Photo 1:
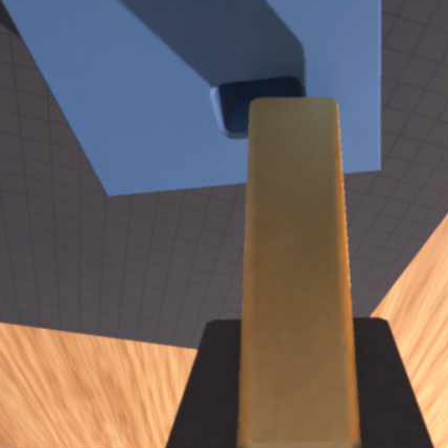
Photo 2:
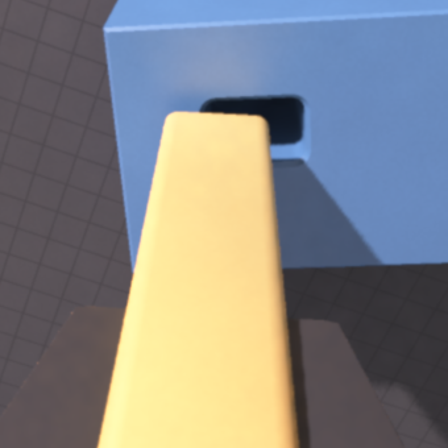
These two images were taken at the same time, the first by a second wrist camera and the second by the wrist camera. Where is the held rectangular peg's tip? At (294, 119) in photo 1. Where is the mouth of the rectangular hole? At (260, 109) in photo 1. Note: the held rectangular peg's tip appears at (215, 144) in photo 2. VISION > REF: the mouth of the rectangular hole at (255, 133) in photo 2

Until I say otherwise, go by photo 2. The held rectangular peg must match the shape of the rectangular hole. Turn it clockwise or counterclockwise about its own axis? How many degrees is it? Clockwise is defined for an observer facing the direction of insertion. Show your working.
Across its tip, its midline runs from (171, 141) to (260, 146)
Matched to the rectangular hole, that would run from (171, 145) to (260, 142)
So it's rolled about 6° clockwise
Final answer: Counterclockwise, 6°
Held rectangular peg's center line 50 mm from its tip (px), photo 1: (296, 302)
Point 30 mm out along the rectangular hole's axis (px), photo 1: (258, 206)
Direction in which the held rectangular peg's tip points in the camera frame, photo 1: [-0.02, -0.88, 0.48]
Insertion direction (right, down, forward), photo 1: [-0.02, -0.88, 0.48]
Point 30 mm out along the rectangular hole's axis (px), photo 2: (259, 211)
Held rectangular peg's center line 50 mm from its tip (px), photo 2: (206, 308)
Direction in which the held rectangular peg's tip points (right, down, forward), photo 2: [0.04, -0.38, 0.92]
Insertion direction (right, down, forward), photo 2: [0.04, -0.38, 0.92]
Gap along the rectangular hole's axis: 4.6 mm
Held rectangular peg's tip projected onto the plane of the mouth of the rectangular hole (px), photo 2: (216, 133)
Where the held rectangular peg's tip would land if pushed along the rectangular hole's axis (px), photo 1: (293, 106)

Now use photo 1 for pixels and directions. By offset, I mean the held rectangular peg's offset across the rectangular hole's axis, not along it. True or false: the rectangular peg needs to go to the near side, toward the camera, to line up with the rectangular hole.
False
